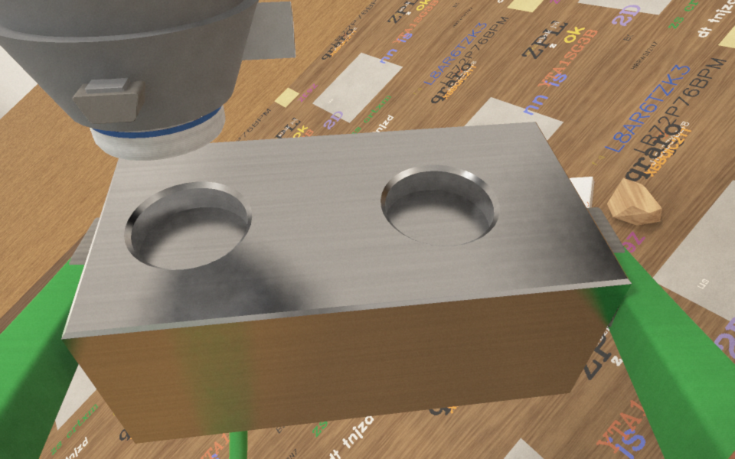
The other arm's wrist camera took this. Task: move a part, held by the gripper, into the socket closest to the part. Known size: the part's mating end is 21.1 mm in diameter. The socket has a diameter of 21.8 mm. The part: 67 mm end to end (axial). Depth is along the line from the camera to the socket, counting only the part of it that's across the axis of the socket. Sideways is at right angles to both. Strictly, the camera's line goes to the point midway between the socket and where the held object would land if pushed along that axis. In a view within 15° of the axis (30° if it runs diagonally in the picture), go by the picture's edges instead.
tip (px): (162, 130)
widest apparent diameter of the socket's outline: 120 px
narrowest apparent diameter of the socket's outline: 77 px
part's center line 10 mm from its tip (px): (147, 73)
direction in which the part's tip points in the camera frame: [0.01, 0.80, 0.60]
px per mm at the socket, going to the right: 5.5
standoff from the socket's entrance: 19.6 mm
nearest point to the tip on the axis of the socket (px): (162, 138)
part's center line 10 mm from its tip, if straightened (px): (146, 77)
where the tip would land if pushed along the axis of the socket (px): (188, 213)
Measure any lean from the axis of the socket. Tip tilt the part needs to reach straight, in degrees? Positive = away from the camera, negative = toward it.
+8°
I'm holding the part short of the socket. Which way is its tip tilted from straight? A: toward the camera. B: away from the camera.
A
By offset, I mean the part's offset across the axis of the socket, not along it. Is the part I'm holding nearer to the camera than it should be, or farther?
It's farther than it should be.
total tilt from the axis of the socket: 9°
